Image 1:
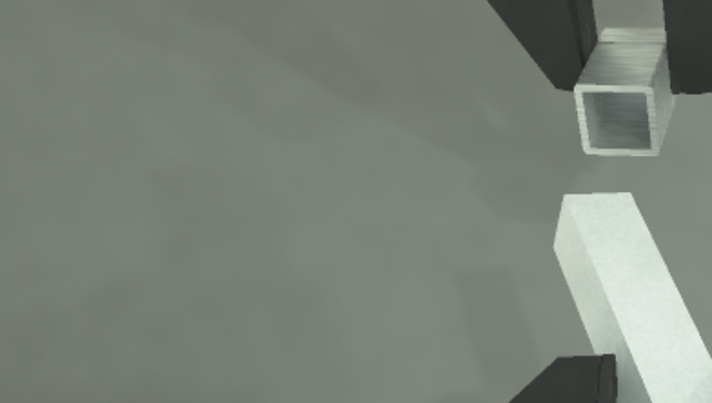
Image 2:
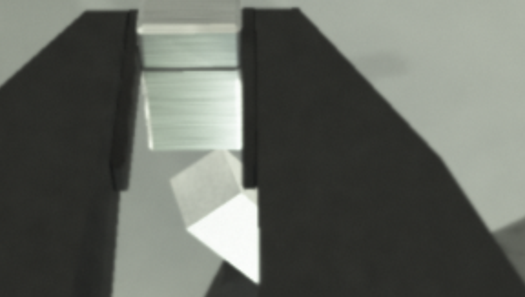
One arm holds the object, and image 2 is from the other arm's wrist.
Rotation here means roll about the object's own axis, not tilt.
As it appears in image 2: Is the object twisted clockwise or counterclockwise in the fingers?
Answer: counterclockwise

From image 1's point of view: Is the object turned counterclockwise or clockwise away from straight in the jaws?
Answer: clockwise
